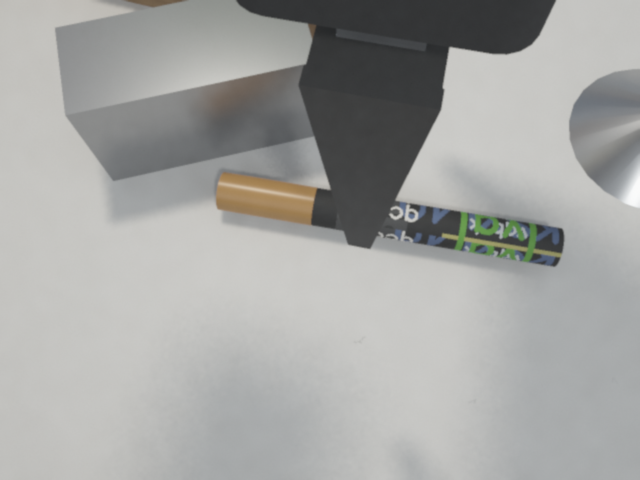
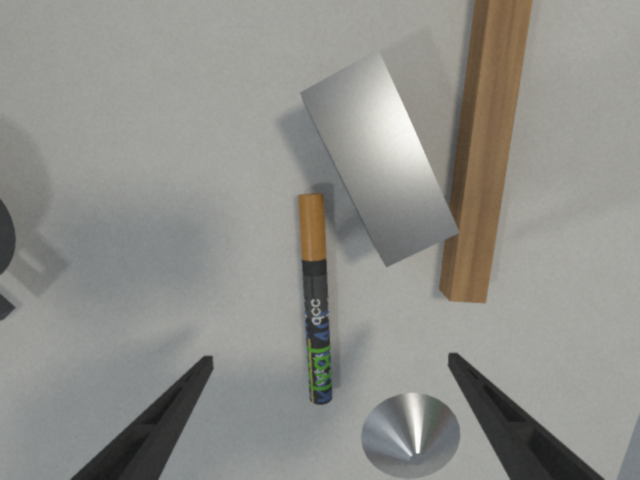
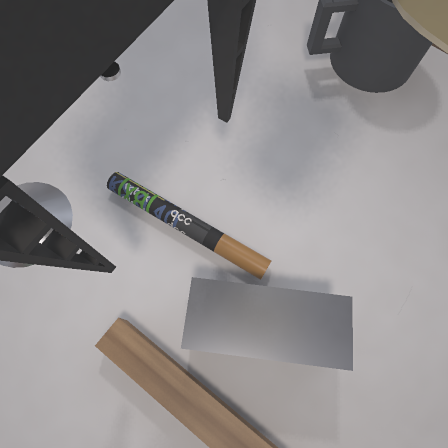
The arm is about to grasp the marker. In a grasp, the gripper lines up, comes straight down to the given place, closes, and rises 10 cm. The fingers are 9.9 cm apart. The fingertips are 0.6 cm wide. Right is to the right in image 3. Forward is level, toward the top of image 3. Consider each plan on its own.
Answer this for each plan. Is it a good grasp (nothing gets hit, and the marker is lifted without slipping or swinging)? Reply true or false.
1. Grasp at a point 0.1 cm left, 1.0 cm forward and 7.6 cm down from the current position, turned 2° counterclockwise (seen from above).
false
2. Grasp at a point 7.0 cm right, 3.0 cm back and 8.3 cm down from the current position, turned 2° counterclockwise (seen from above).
false
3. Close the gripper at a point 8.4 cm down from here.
true
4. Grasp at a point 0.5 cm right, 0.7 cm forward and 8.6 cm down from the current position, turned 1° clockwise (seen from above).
true
